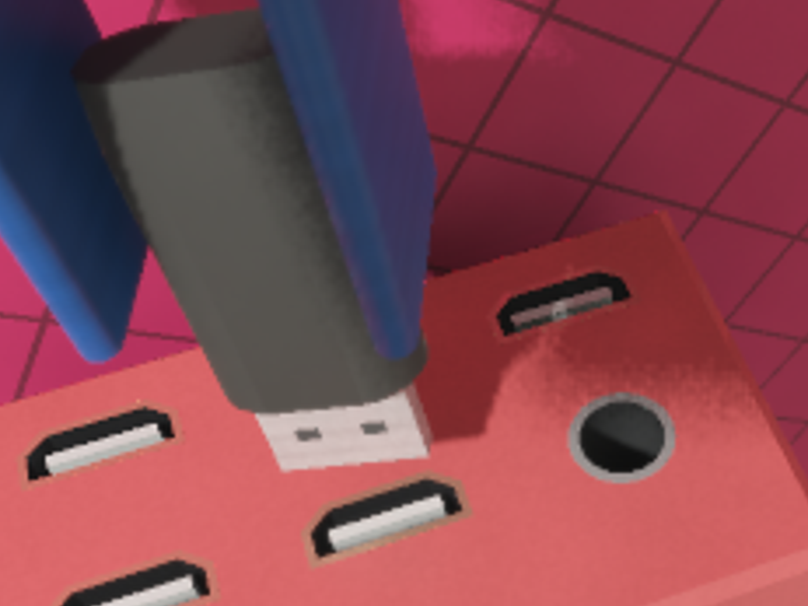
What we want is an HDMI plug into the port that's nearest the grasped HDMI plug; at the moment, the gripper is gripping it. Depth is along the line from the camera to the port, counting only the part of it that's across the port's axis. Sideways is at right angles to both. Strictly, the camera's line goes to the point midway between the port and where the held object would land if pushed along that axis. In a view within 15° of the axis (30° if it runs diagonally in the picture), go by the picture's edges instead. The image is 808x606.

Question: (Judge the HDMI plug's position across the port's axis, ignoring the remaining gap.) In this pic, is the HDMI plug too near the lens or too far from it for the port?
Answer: Too far
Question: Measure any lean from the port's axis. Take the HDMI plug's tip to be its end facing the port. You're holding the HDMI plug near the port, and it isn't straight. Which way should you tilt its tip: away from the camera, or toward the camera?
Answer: away
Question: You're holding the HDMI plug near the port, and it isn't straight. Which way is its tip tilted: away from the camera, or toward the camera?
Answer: toward
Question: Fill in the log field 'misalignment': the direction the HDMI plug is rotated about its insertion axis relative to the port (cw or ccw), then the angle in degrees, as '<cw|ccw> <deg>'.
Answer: cw 21
